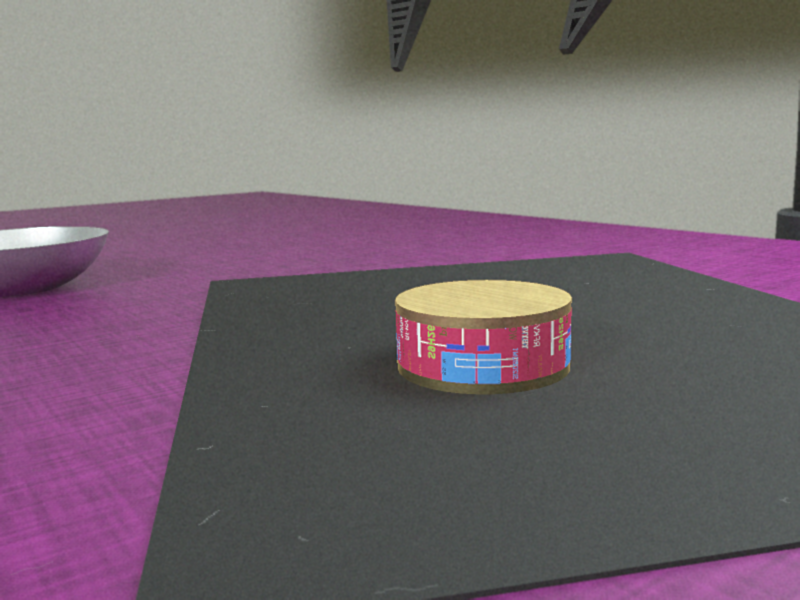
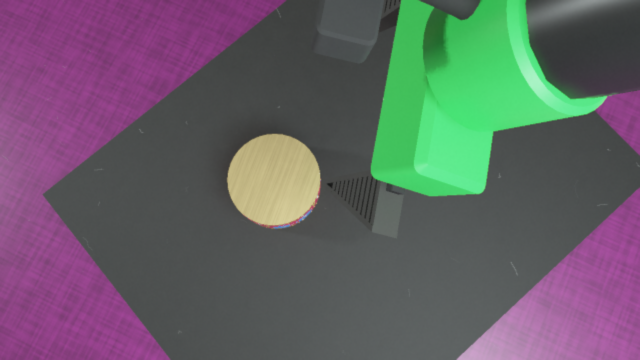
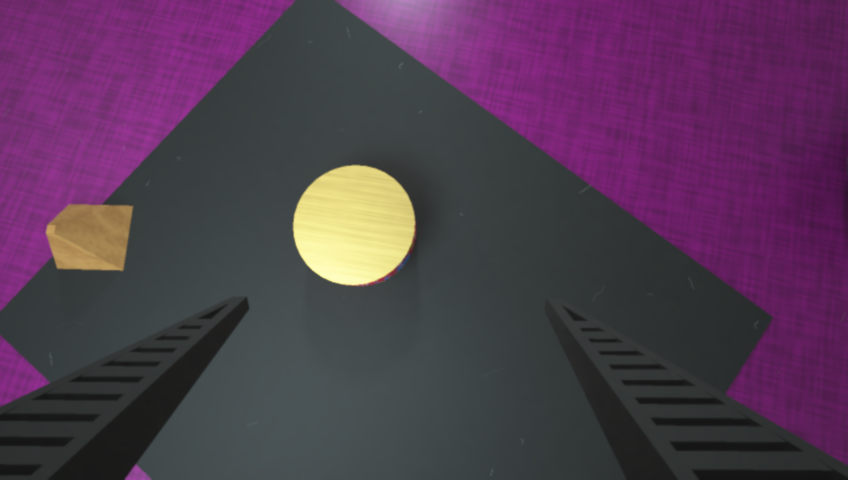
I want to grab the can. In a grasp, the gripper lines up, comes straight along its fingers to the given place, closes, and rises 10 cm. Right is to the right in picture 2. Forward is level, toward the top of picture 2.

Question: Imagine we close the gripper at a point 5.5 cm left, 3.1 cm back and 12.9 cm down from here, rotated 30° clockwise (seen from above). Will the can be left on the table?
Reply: No.
